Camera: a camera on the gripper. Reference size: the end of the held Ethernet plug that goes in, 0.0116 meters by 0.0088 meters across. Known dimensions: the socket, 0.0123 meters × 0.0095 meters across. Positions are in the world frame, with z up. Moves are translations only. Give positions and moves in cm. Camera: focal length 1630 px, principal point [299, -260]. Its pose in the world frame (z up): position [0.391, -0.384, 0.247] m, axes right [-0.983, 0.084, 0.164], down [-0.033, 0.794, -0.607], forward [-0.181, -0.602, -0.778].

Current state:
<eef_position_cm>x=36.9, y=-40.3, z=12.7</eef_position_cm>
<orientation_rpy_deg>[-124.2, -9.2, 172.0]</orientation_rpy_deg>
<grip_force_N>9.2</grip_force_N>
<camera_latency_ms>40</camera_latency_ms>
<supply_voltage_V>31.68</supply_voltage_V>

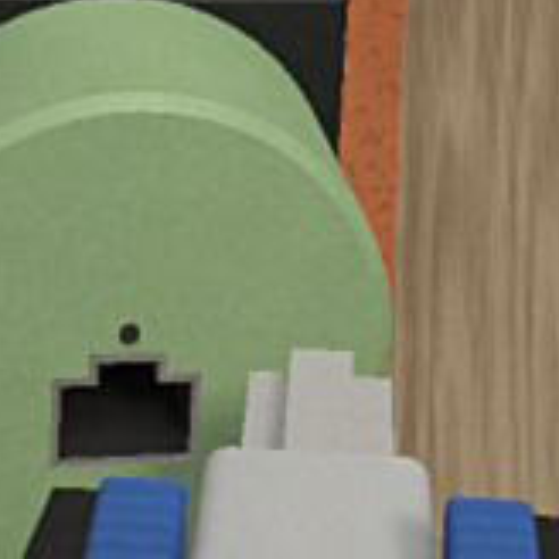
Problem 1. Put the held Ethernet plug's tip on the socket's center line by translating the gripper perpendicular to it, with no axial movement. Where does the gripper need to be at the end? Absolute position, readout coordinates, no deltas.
x=38.3, y=-39.5, z=11.9
